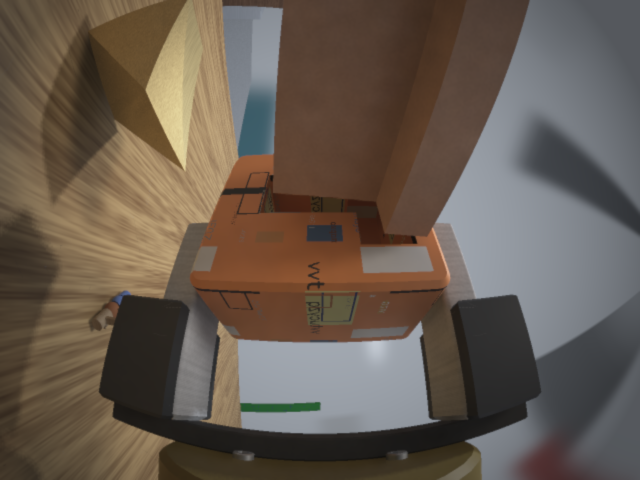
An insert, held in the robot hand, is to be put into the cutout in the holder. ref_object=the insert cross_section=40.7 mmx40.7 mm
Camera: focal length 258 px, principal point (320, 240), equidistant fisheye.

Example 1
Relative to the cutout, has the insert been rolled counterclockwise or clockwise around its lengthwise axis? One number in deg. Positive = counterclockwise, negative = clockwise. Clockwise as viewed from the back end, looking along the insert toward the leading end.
1

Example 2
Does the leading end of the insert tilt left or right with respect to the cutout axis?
left

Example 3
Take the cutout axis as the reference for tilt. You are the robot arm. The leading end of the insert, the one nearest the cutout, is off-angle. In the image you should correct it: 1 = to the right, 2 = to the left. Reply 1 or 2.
1

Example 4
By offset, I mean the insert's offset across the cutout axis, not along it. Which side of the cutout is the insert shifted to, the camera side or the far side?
The camera side, 2.6 mm.

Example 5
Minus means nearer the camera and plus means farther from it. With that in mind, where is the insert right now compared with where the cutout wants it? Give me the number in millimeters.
-2.6 mm
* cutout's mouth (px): (333, 191)
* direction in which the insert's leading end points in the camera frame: [-0.13, 0.66, 0.74]
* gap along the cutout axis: 4.9 mm
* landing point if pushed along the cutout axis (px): (343, 197)
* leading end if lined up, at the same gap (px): (334, 179)
